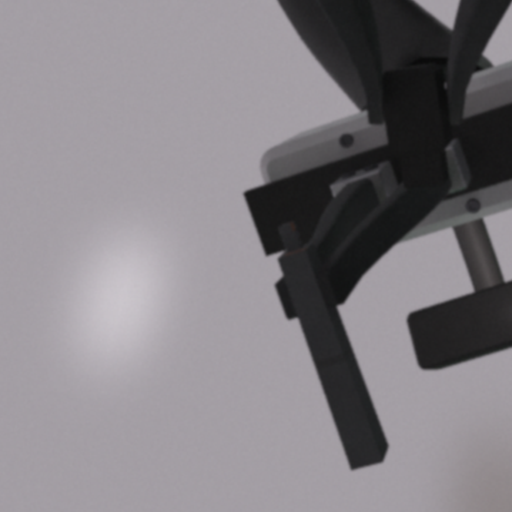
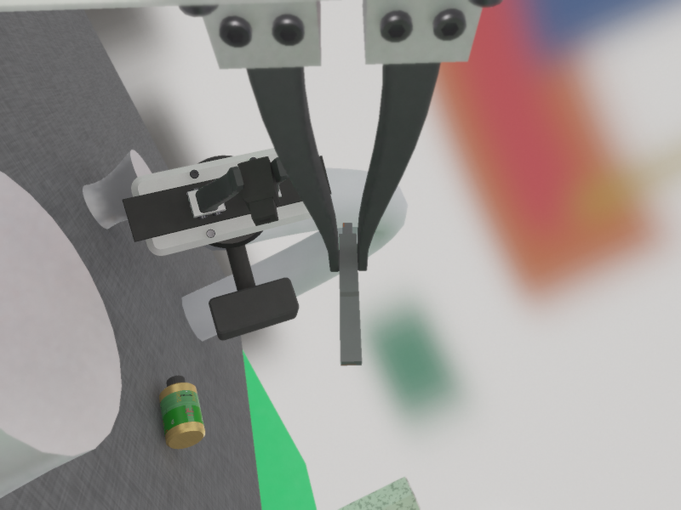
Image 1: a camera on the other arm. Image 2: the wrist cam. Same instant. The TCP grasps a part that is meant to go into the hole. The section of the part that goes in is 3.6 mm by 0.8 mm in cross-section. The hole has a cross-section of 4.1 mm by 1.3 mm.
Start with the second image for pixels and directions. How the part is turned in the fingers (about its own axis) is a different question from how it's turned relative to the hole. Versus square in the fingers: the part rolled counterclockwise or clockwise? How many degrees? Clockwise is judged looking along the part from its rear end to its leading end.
Can't tell exactly from this view: somewhere between 24 degrees clockwise and 20 degrees counterclockwise. I'd look again from closer, or from another side.

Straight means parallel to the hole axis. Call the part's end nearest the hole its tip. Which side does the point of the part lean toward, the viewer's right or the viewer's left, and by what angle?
The viewer's right, 12°

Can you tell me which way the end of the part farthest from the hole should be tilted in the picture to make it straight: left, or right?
Right

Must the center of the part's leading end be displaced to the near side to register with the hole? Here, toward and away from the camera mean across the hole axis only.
yes

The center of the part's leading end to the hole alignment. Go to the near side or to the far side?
near side

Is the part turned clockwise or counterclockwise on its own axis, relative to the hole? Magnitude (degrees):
Can't tell exactly from this view: somewhere between 38 degrees clockwise and 6 degrees counterclockwise. I'd look again from closer, or from another side.

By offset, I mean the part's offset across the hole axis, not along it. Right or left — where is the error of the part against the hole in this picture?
Right
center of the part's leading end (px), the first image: [285, 224]
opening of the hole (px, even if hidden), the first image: [427, 184]
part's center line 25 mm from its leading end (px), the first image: [327, 340]
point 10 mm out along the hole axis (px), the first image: [434, 231]
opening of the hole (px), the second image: [265, 220]
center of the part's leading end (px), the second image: [347, 223]
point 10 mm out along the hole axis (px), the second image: [270, 245]
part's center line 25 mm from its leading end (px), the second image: [349, 288]
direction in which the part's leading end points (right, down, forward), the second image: [-0.02, -0.91, 0.41]
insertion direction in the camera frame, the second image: [-0.22, -0.88, 0.43]
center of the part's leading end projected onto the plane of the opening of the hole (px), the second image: [345, 215]
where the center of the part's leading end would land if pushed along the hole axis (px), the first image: [283, 208]
